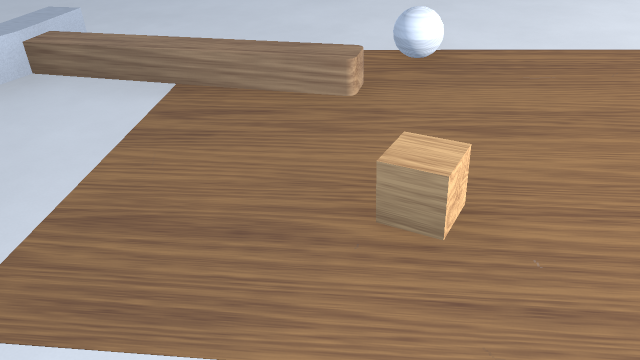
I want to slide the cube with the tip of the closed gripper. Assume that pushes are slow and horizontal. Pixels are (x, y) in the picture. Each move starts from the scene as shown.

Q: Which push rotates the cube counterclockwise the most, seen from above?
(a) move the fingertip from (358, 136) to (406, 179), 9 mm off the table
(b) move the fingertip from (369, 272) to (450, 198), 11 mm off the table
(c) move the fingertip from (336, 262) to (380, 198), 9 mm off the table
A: (b)

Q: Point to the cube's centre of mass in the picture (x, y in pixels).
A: (423, 183)

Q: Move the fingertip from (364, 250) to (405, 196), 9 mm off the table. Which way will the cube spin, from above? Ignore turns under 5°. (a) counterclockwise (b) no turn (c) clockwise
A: c

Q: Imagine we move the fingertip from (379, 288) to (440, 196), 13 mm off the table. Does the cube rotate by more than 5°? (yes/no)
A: yes

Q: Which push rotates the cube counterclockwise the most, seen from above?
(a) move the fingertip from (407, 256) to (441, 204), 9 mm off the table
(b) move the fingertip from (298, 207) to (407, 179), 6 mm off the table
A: (a)

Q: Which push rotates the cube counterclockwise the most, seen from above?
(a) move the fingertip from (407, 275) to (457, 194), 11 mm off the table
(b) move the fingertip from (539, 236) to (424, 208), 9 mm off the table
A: (a)
